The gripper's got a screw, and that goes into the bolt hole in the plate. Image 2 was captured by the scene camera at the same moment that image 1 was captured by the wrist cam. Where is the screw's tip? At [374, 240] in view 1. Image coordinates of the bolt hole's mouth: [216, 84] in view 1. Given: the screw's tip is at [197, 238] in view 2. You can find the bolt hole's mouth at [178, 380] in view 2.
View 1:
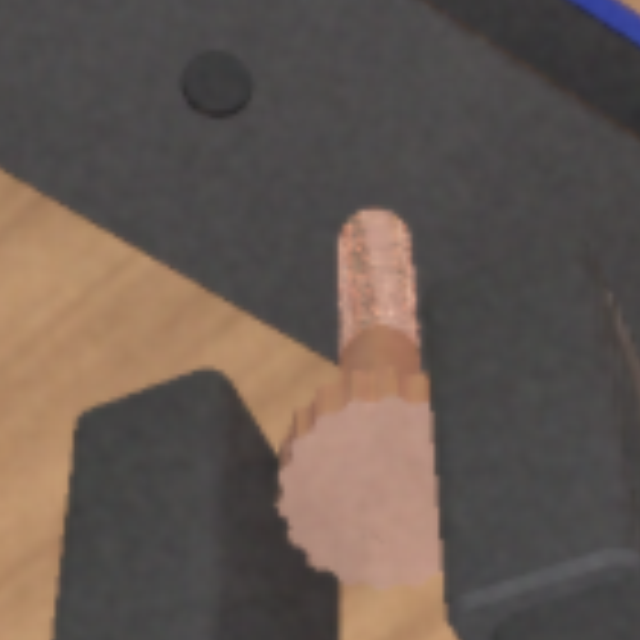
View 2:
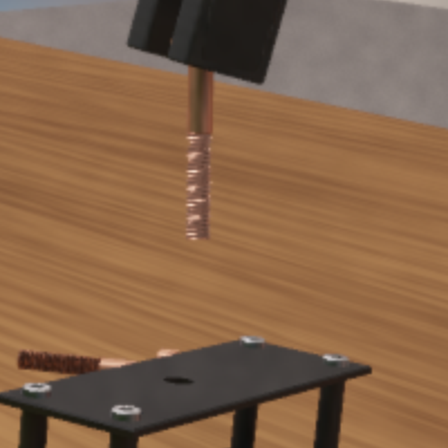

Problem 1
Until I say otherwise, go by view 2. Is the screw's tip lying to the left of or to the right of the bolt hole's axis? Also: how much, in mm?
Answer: 1.1 mm right

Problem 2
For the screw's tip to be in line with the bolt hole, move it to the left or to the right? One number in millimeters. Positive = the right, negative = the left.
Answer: -1.1

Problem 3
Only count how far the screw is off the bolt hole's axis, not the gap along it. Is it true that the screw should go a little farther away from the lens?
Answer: No

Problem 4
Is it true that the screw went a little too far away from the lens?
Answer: Yes

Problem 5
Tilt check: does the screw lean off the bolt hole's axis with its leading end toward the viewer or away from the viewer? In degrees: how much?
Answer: 2° toward

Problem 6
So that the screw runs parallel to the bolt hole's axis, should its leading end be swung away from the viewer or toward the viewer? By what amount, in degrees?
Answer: 2° away

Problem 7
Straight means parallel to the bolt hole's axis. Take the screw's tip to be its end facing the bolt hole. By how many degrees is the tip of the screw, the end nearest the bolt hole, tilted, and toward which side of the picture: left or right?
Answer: 4° to the right

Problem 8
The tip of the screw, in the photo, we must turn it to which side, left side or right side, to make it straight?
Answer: left

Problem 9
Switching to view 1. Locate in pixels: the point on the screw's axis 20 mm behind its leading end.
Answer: [380, 359]

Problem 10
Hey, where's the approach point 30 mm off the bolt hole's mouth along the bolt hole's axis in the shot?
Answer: [182, 251]

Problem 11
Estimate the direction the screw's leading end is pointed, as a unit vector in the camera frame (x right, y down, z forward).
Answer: [0.00, -0.47, 0.88]

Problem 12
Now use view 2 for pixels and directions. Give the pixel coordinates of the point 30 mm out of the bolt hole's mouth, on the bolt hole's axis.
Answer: [193, 223]

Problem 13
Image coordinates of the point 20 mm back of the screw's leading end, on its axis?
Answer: [199, 134]

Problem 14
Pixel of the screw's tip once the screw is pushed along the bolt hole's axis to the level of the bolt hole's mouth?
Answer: [185, 366]

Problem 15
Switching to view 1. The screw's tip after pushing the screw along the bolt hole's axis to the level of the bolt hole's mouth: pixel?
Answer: [380, 100]
